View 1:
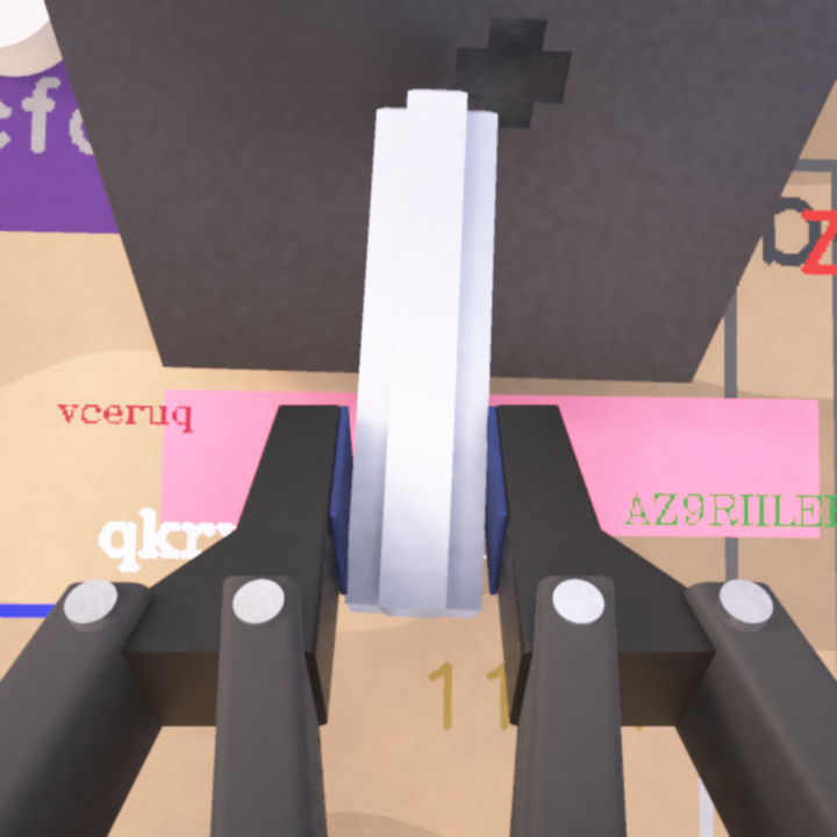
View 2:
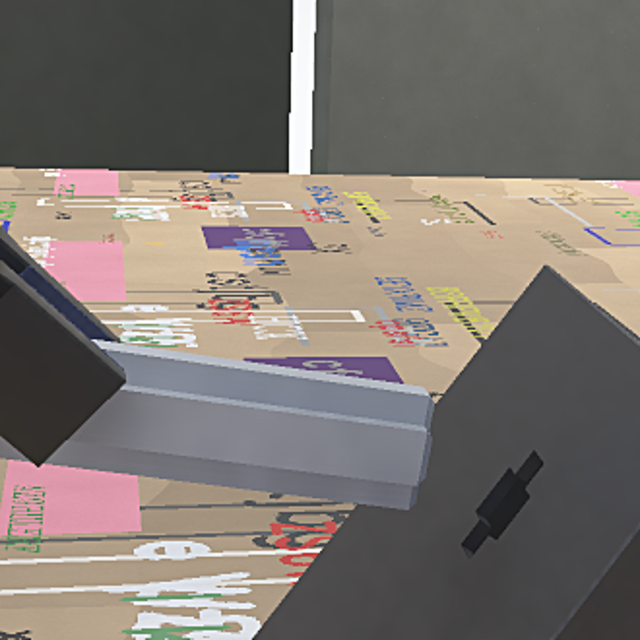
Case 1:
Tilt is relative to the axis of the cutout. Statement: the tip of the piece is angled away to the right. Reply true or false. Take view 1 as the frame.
true
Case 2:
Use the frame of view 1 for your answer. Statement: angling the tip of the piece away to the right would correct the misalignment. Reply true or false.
false
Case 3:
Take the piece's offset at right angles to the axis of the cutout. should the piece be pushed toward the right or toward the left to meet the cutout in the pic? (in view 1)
toward the right
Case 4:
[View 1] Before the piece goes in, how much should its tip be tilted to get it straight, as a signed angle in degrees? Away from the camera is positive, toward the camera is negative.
+27.0°
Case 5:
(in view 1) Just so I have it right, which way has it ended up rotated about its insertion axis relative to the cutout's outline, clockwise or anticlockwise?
Anticlockwise
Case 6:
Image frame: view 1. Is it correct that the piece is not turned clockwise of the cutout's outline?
Yes
